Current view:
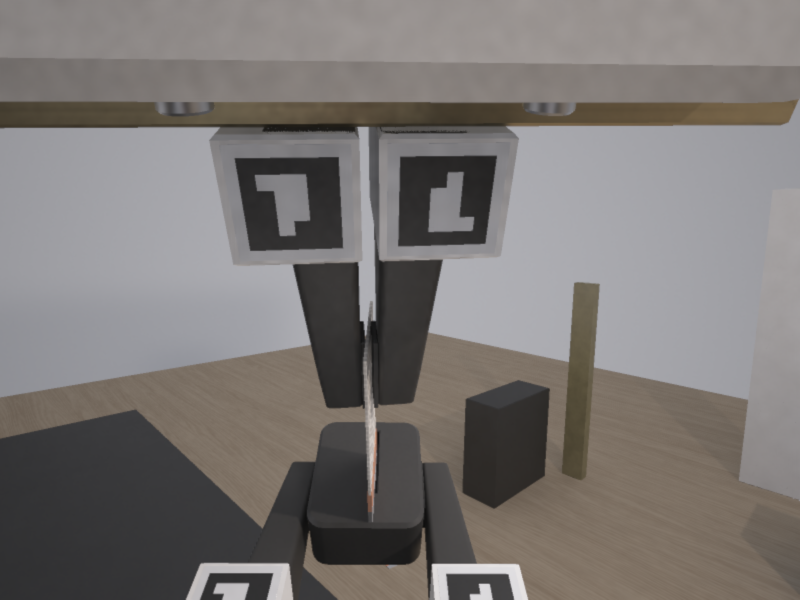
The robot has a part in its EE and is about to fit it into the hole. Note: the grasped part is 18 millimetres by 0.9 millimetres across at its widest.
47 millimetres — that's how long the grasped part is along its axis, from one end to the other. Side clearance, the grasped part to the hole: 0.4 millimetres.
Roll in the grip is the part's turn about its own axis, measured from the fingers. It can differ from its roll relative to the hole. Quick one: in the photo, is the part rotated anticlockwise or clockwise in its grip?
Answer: It's rotated clockwise in its grip.
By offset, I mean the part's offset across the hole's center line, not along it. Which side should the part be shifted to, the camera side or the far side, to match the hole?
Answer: The far side, 8.0 mm.
